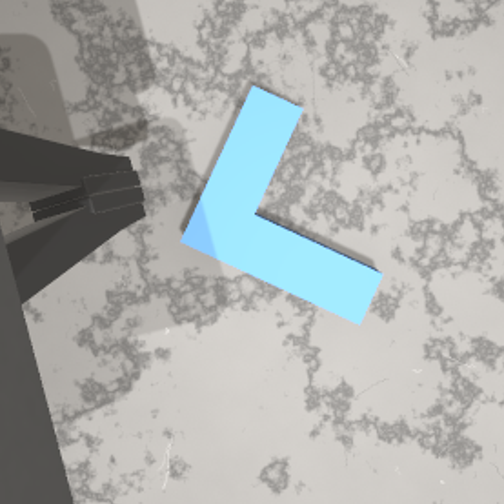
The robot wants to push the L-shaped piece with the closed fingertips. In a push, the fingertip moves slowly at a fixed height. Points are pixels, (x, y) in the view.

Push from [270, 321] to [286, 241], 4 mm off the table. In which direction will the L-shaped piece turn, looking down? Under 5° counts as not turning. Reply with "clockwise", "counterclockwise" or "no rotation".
counterclockwise
